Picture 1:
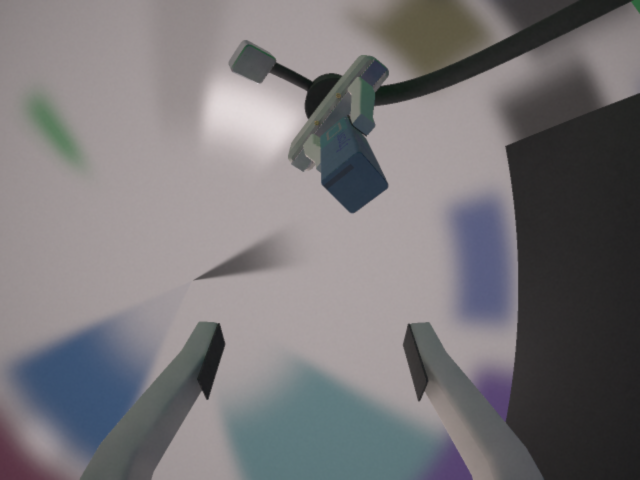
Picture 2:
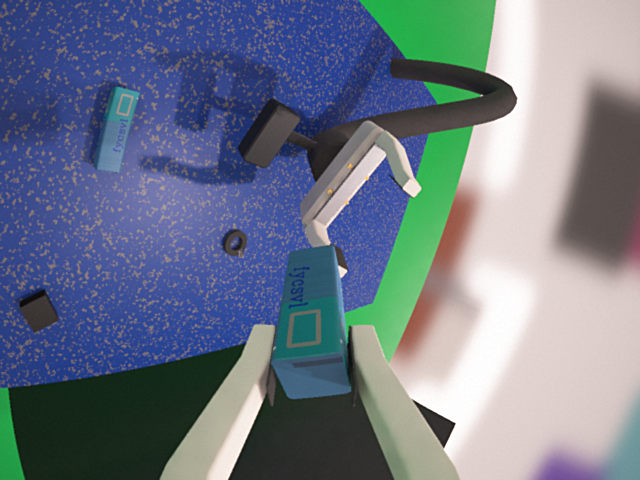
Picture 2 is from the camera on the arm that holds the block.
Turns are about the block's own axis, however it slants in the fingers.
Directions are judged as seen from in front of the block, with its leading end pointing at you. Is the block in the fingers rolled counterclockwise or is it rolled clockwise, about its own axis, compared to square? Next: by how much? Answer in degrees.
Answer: 11° clockwise
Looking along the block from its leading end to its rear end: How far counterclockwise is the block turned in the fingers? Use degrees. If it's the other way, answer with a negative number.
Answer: -11
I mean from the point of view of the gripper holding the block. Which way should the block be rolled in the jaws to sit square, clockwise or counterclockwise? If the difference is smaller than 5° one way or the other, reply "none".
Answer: Clockwise
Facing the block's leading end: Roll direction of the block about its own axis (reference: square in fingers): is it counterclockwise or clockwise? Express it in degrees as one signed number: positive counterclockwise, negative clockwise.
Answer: -11
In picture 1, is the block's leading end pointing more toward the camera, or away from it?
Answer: Toward
